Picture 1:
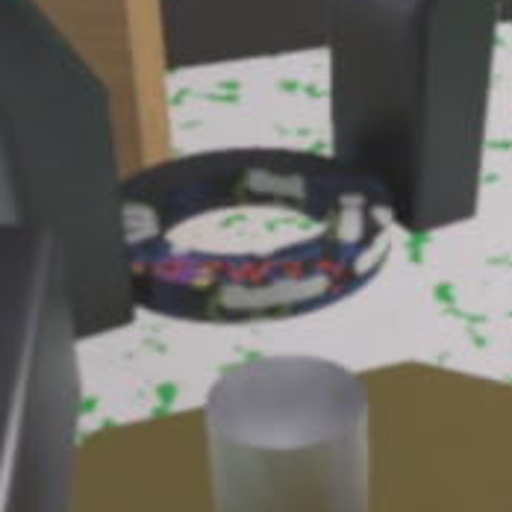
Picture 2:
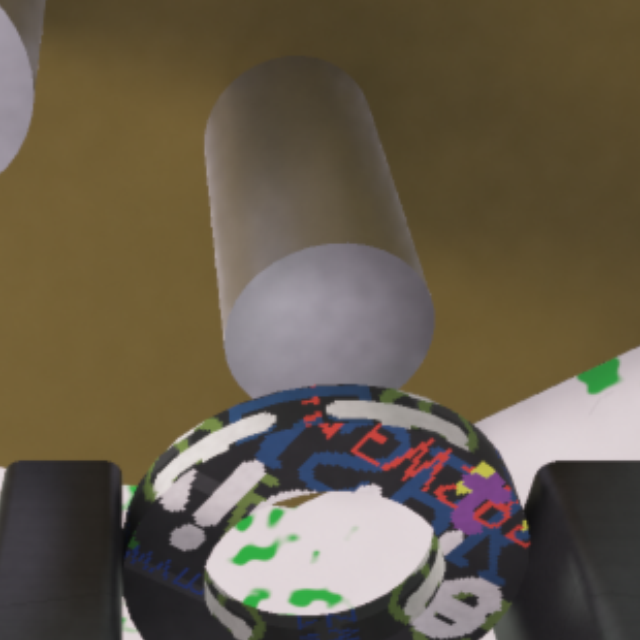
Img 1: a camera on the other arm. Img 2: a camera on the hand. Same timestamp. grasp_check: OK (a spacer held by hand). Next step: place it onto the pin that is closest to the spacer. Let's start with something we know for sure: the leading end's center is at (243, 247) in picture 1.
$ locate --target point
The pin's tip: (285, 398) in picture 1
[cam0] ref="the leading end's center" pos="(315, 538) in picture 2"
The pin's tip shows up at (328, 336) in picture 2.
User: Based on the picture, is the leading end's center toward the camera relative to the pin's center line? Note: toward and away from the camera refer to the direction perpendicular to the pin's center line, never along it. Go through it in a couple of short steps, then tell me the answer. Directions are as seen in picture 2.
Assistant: Picture 2: leading end at (315, 538), pin at (328, 336)
Picture 1: leading end at (243, 247), pin at (285, 398)
Let g be the gap along the axis, d the offset away from picture 2's camera, and s the offset to the right in picture 2
s ≈ -4.2 mm
In picture 2 it looks 16.6 mm out along the axis: 0.59 g + 0.81 d + 0.03 s = 16.6
In picture 1 it looks 17.5 mm out along the axis: 0.81 g + 0.43 d - 0.39 s = 17.5
Solving: g = 14.1 mm, d = 10.4 mm
=> No
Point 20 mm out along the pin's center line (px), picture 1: (277, 244)
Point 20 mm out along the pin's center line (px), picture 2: (360, 489)
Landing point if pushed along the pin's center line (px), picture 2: (299, 435)
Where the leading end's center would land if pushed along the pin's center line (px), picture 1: (250, 349)
